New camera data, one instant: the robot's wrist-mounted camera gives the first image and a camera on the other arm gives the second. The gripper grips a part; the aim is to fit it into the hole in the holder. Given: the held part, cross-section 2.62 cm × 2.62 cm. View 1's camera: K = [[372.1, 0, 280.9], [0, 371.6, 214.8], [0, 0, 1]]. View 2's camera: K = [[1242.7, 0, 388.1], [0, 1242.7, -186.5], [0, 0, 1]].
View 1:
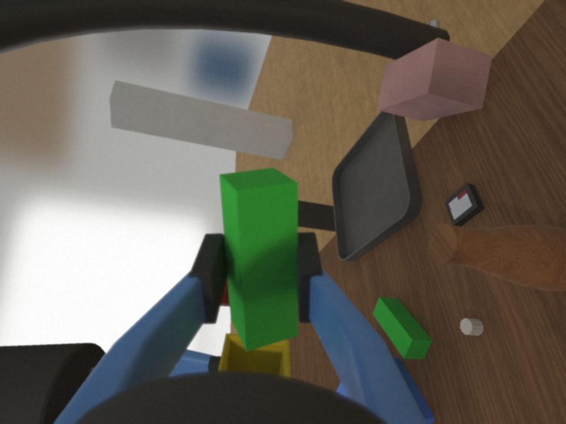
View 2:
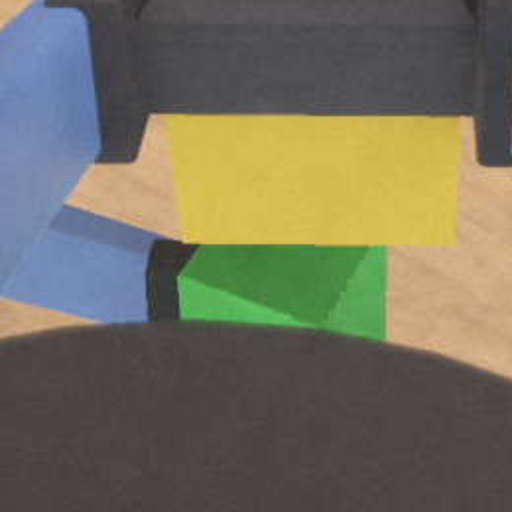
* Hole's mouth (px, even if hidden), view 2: [325, 138]

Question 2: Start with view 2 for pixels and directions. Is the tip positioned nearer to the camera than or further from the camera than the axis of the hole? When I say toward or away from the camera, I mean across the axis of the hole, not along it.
Further
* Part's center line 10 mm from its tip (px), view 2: [286, 287]
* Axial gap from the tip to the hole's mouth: 28.2 mm

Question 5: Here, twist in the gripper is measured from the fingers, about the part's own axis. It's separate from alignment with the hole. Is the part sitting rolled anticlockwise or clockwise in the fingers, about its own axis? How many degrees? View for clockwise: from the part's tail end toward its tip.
23.1° anticlockwise

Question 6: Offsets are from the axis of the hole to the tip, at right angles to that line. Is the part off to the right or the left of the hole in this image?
The left

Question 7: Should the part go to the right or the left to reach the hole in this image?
The right

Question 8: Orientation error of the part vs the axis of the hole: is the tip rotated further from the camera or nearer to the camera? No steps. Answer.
Further
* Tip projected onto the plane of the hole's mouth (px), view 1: [256, 370]
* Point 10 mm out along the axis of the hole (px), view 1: [257, 345]
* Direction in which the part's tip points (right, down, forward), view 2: [0.02, -0.89, -0.45]
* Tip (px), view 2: [285, 244]

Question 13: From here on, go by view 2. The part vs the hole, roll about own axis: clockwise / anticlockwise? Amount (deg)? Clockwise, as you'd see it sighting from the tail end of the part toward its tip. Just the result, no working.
23.1° anticlockwise
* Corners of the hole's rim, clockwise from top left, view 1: [230, 337], [284, 343], [284, 385], [222, 379]
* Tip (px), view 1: [262, 327]

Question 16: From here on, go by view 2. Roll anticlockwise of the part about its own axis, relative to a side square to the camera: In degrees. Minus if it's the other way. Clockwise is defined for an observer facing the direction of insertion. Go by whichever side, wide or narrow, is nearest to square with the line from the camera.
29.1

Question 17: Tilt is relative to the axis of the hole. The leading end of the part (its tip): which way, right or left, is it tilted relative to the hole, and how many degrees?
Right, 1.6°

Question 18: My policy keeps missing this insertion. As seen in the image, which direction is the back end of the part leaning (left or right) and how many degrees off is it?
Left, 1.6 degrees
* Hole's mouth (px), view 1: [255, 359]
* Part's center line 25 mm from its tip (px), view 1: [261, 285]
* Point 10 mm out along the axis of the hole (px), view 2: [327, 180]
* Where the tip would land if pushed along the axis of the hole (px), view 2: [277, 132]

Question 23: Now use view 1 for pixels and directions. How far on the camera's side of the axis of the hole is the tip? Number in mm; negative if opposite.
7.5
